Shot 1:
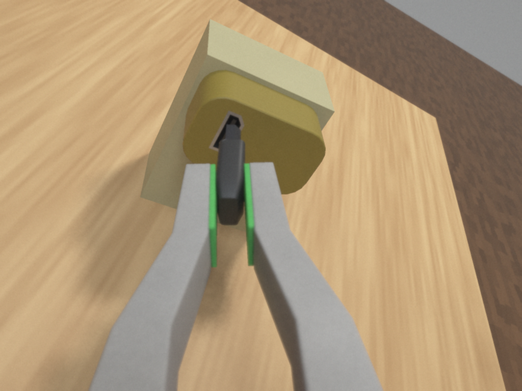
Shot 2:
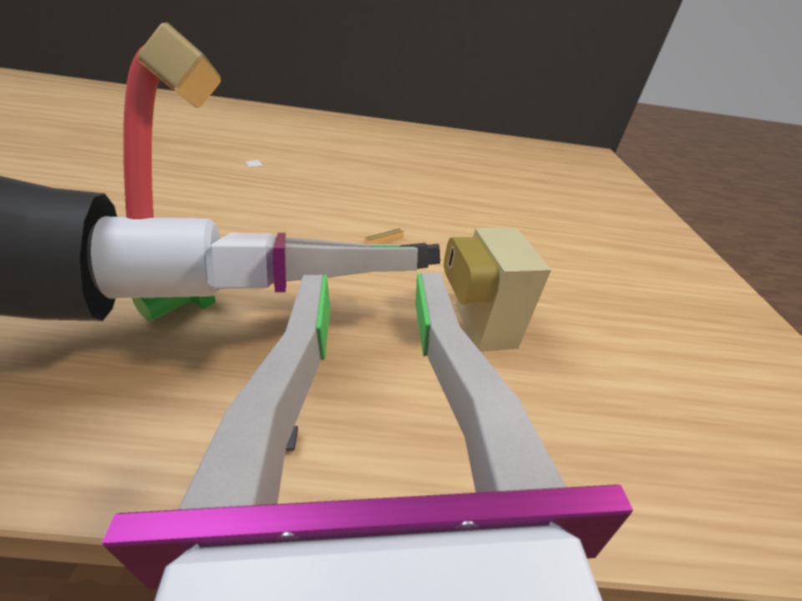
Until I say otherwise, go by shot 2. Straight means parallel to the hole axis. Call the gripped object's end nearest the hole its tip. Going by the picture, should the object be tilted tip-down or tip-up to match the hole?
tip-down

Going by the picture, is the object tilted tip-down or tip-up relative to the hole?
tip-up

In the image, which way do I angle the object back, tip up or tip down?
Tip down

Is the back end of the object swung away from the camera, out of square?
Yes

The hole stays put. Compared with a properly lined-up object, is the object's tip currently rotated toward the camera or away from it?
The tip is rotated 4° toward the camera.

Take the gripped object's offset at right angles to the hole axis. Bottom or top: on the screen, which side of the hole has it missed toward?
top

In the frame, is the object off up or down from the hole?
up

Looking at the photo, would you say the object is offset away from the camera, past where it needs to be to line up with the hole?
No
